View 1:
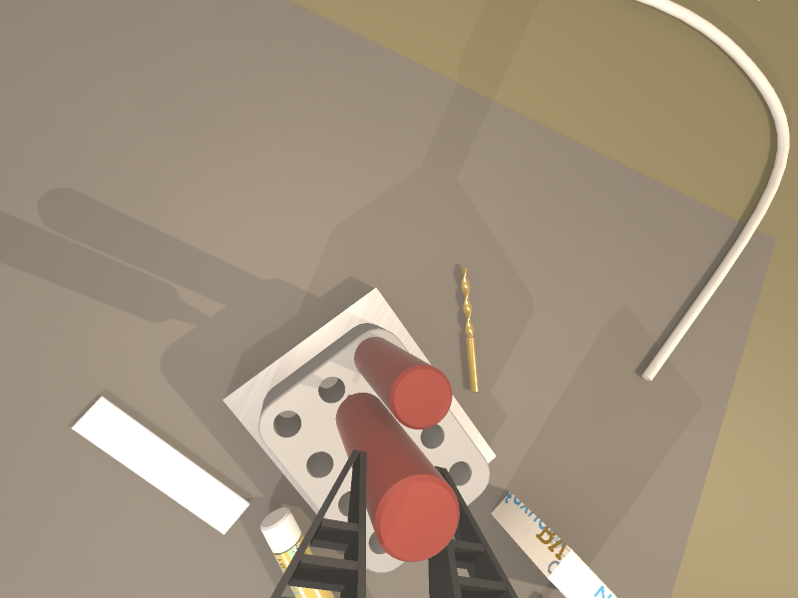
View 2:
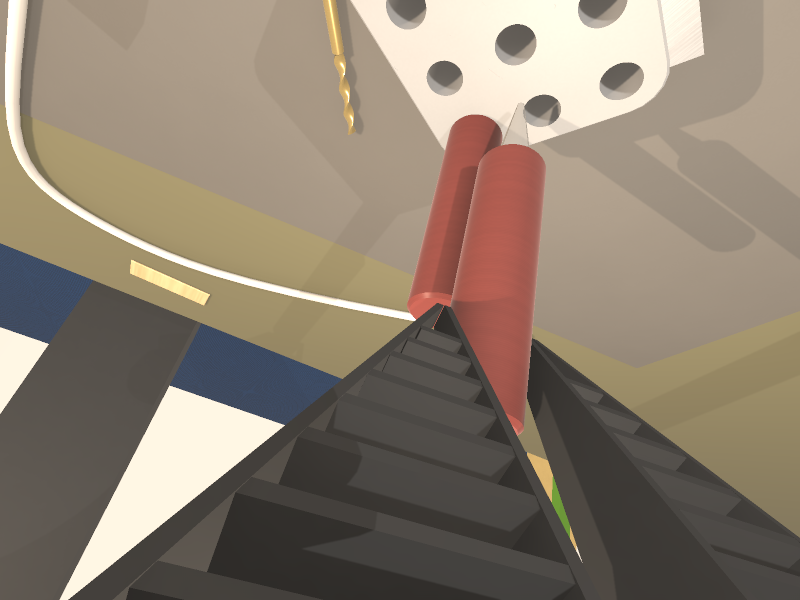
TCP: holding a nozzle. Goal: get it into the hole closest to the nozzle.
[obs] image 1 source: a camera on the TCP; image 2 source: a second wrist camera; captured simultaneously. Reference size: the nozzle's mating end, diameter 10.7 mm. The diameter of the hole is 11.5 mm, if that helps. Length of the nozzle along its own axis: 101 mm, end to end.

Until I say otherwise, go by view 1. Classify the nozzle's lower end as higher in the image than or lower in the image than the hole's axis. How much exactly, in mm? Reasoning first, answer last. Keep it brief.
Leading end at [349, 397], hole at [331, 389]
Gap along the axis ≈ 3.0 mm
Pushed straight in, it lands at [348, 395]
Its miss has a component of 6.3 px down in the image
Scale that way ≈ 2.31 px/mm
Offset = 6.3 / 2.31 = 2.7 mm
Answer: 2.7 mm lower
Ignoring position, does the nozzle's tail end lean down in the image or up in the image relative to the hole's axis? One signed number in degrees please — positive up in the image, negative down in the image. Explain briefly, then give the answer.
Leading end at [349, 397]
50 mm back along its center line: [371, 436]
If it were straight, that would be at [370, 435]
The difference has a component of 0.7 px down in the image
At about 3.14 px/mm, that's 0.7 / 3.14 = 0.2 mm
Its tail end leans asin(0.2 / 50) = 0° that way
Answer: 0
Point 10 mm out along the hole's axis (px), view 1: [334, 395]
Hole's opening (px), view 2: [541, 111]
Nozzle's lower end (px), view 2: [520, 105]
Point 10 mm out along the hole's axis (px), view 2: [540, 131]
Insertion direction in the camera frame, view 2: [0.22, -0.84, 0.51]
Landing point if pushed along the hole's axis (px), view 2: [521, 99]
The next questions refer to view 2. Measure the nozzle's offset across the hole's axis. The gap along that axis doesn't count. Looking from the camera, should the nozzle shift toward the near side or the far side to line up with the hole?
Far side
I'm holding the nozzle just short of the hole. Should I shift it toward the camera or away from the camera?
I should shift it away from the camera.
